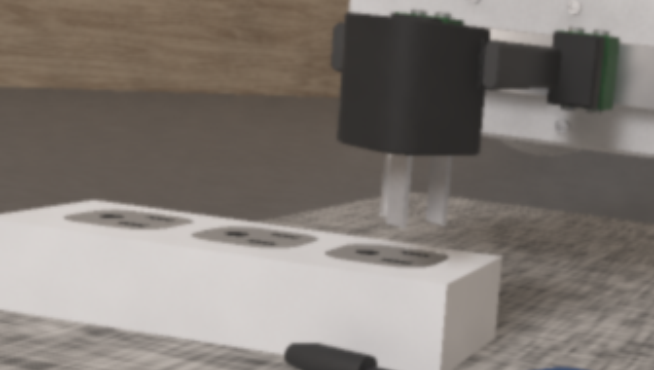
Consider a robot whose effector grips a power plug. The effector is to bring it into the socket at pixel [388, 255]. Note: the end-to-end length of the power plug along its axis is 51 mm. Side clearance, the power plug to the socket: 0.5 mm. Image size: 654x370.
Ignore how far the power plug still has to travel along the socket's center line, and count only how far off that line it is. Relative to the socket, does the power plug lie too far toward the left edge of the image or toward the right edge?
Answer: It lies too far toward the right edge.

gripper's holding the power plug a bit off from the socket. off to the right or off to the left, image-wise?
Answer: to the right

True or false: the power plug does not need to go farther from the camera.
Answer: False
